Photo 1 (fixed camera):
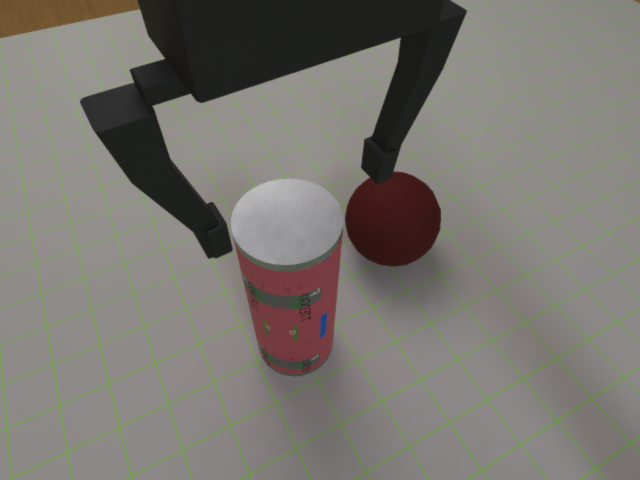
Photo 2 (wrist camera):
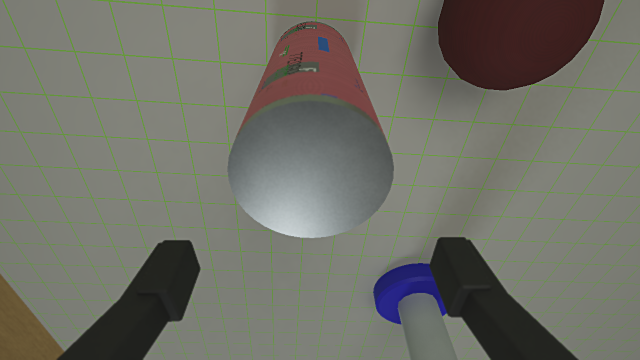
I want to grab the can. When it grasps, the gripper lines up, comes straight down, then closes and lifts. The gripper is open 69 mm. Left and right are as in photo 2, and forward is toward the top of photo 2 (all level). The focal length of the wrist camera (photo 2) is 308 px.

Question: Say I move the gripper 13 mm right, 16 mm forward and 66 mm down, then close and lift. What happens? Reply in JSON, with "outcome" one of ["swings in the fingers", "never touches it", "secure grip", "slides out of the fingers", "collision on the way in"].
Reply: {"outcome": "collision on the way in"}

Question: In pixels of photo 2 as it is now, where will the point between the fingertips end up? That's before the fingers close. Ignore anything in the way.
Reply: (344, 111)

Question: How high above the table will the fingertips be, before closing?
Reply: 88 mm
